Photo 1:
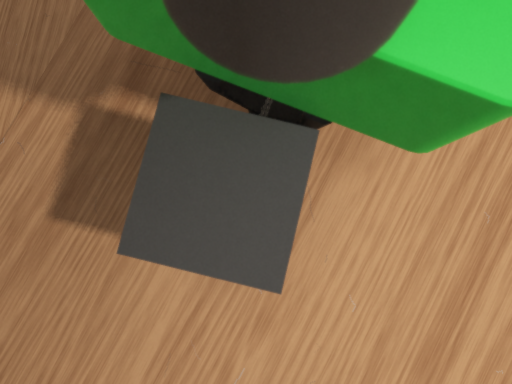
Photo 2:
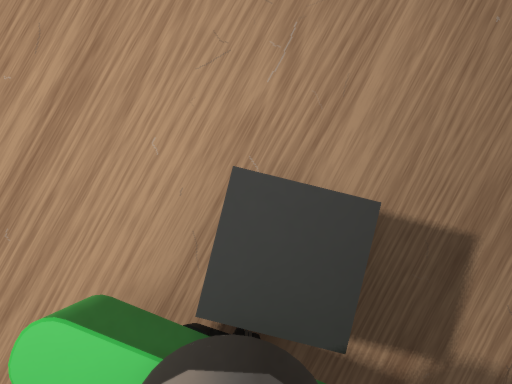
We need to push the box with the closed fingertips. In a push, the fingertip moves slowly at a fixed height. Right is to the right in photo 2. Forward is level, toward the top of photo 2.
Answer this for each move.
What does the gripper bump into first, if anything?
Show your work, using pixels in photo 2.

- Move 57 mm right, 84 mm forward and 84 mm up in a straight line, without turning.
Path of the gripper's tip: [241, 349] to [391, 168]
Height above the table: 16 mm to 100 mm
After 9 mm, a finger hits the box at [197, 314].
Answer: The box
